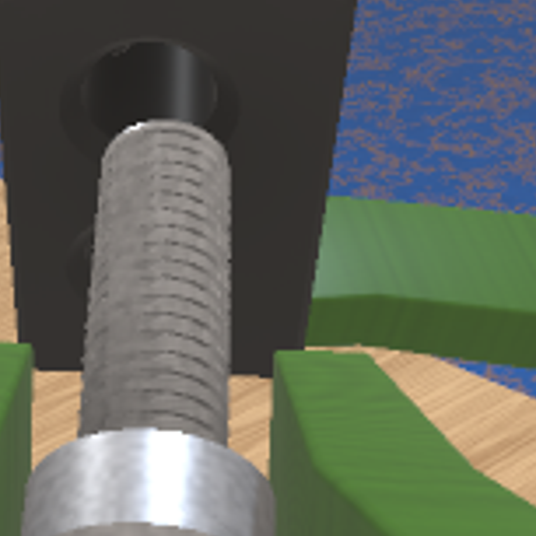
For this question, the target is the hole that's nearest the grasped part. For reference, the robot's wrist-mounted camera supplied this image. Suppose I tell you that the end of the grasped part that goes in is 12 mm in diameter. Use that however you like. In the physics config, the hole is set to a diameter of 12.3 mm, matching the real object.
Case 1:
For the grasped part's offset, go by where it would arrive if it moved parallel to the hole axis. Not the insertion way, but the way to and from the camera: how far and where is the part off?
4.9 mm too far from the camera
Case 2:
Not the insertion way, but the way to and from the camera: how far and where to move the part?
4.9 mm closer to the camera
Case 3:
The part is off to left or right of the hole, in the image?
Right
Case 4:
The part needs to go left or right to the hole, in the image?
Left
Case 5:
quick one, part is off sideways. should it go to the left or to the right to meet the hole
to the left
